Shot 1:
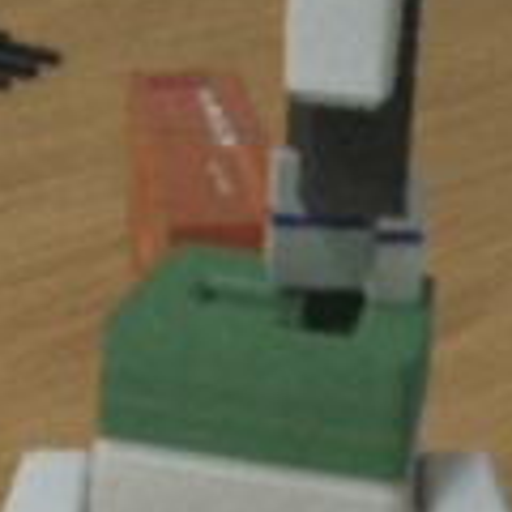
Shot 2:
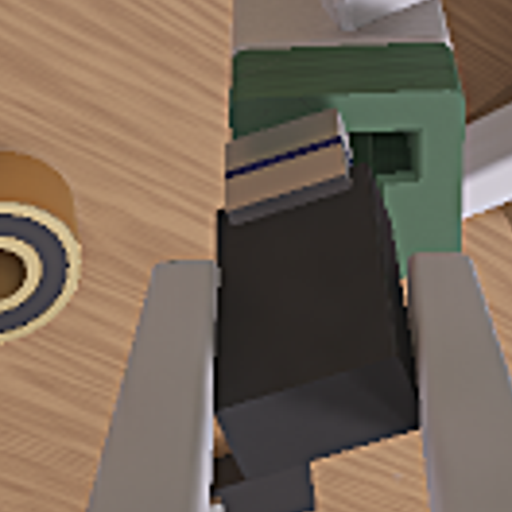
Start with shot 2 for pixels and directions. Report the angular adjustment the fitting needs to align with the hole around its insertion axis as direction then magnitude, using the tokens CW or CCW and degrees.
CW 18
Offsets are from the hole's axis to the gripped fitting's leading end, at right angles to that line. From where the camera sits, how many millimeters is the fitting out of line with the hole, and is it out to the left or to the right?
4.9 mm, to the left
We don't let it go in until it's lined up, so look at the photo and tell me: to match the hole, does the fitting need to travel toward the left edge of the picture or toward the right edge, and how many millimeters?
Toward the right edge, 4.9 mm
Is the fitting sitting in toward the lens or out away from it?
in
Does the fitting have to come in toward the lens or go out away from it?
out
